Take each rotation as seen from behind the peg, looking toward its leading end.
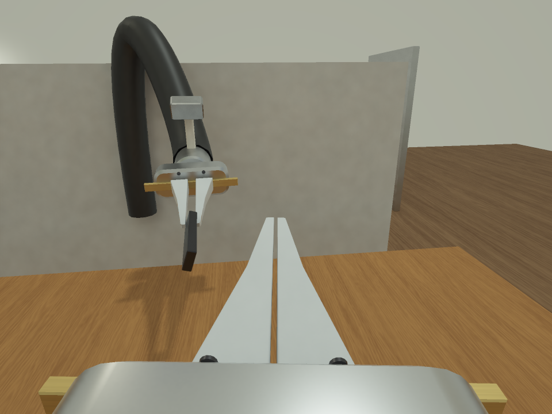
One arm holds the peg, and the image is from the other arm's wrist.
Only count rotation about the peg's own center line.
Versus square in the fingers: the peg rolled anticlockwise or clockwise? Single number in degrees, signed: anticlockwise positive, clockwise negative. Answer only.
19
